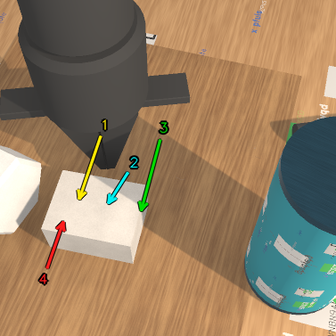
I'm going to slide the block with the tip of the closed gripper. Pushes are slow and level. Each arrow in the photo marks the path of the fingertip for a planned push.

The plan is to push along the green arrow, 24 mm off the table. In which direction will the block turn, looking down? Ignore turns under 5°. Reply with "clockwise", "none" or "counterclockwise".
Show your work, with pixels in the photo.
The push goes from (160, 140) to (141, 209).
In the photo, it goes mostly down.
The center of mass is at (97, 216). Projected to the push's height, it's at (95, 209).
The push's line passes right of the center of mass.
Pushing down, right of the center of mass, turns it clockwise.
Answer: clockwise
